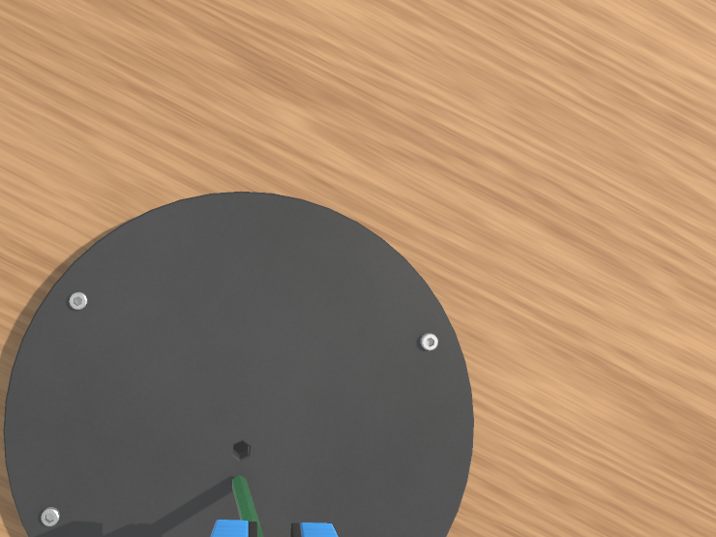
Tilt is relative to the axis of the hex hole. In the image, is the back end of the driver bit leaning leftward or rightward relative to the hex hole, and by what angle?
Rightward, 6°
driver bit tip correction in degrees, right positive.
6
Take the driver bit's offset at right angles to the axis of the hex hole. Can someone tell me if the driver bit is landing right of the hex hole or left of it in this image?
It's landing left of it.
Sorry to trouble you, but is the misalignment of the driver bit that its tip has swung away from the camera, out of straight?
No
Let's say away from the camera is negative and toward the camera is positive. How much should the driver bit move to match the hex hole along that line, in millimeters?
+7.4 mm
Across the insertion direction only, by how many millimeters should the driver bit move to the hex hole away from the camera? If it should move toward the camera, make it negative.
-7.4 mm
